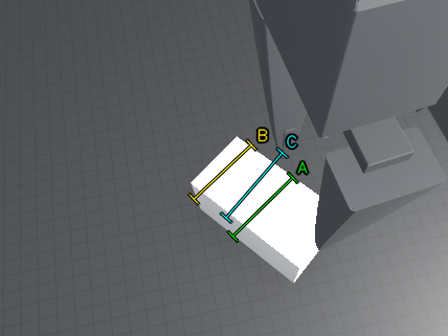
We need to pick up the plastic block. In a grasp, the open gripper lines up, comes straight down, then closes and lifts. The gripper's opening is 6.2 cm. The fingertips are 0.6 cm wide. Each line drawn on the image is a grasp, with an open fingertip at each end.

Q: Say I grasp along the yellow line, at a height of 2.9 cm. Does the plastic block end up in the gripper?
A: Yes.
